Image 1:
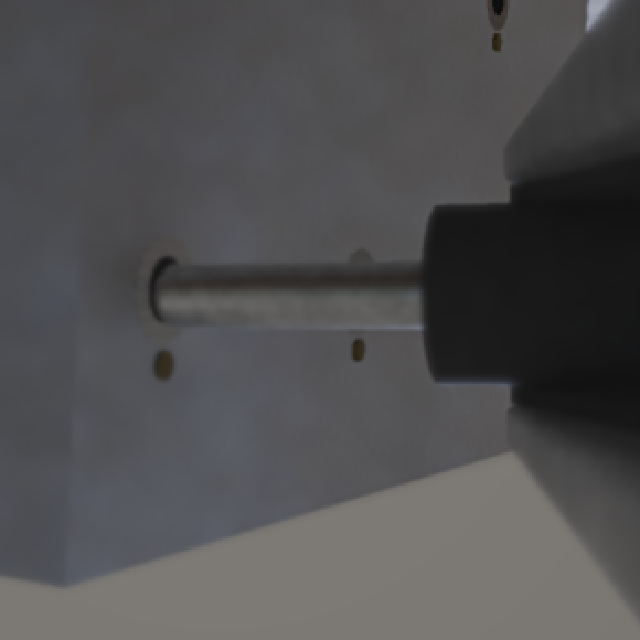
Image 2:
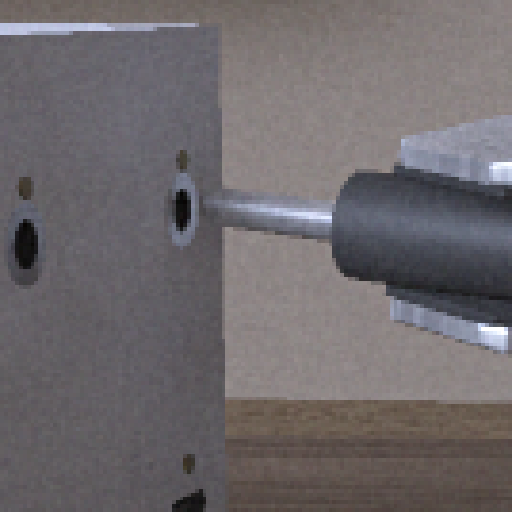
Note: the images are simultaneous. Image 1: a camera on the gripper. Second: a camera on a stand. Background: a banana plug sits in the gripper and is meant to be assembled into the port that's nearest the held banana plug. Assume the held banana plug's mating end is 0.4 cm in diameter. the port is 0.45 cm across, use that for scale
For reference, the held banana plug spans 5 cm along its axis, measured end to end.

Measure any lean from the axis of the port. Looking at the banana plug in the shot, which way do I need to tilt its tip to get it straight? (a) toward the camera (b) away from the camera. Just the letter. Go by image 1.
b

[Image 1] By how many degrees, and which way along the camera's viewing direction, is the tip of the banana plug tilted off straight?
8.1° toward the camera

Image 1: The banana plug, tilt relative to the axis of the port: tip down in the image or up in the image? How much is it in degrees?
3.9° down

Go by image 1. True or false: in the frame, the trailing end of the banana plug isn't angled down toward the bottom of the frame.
True

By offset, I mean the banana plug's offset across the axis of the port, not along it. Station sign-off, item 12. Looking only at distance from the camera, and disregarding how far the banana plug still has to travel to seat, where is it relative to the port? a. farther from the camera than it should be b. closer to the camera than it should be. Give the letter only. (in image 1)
b

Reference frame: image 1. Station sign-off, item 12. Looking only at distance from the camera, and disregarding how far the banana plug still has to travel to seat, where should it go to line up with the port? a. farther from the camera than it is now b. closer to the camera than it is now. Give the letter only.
a

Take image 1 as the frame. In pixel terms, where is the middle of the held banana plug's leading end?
[163, 296]

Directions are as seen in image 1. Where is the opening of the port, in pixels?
[165, 289]

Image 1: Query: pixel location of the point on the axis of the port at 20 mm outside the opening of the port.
[451, 308]

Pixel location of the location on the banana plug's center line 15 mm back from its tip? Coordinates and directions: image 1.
[391, 294]

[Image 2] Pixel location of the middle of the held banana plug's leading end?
[207, 204]

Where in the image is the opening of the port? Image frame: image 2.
[181, 210]

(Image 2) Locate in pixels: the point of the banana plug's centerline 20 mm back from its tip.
[374, 227]

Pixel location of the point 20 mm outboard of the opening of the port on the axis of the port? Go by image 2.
[362, 217]

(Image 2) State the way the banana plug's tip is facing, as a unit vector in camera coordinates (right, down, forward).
[-0.87, -0.20, 0.45]

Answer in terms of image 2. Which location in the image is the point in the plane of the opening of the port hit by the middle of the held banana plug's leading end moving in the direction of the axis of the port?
[193, 204]

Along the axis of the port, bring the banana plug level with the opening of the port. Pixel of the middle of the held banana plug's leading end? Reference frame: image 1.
[142, 294]
